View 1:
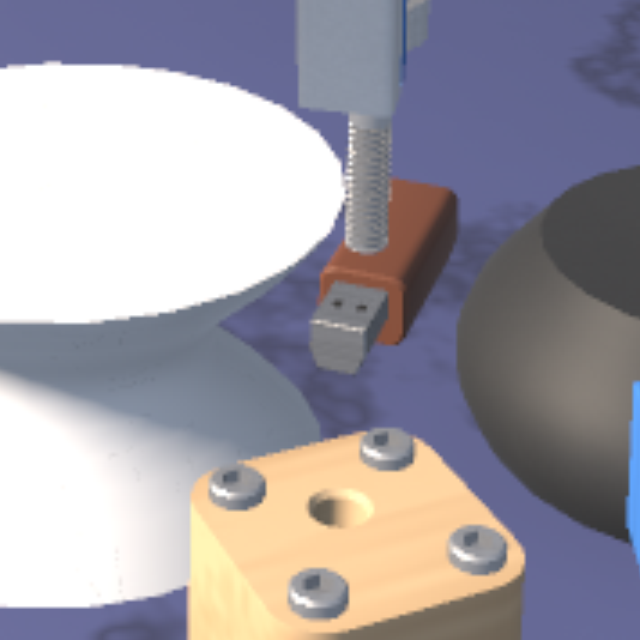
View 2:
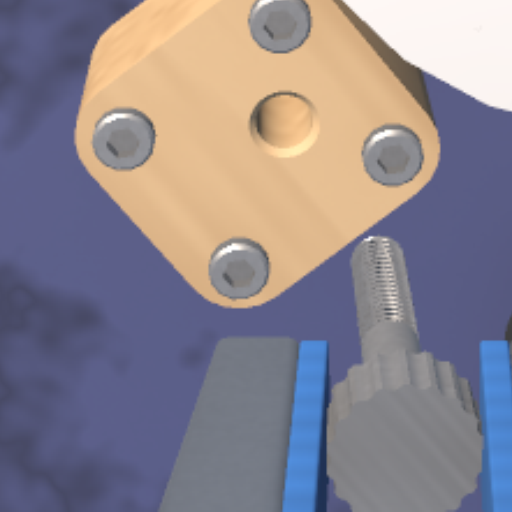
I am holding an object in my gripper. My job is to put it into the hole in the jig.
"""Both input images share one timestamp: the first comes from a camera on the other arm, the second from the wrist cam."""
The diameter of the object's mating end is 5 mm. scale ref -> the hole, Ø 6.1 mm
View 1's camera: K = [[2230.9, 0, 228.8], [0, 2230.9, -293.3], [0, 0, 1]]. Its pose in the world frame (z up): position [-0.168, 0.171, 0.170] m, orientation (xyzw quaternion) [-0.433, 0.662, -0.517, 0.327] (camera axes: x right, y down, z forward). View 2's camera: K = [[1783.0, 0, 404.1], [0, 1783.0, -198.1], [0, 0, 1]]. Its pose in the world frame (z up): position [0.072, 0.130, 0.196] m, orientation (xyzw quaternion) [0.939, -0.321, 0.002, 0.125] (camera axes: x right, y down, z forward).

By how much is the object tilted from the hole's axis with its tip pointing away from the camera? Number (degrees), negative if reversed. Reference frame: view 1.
0
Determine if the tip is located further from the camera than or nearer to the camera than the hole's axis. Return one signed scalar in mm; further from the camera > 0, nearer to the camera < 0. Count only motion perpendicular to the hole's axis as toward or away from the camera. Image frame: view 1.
7.7
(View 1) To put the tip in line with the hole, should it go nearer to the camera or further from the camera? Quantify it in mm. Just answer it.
7.7 mm nearer
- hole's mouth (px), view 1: [340, 507]
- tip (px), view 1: [366, 243]
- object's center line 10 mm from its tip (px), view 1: [368, 162]
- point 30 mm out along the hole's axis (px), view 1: [347, 266]
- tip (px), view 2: [377, 259]
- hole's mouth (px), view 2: [284, 124]
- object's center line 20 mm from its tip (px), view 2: [395, 380]
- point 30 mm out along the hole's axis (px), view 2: [291, 261]
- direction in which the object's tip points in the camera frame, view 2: [-0.08, -0.23, 0.97]
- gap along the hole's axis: 28.8 mm
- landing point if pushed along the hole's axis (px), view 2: [358, 128]
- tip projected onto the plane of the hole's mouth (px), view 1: [358, 469]
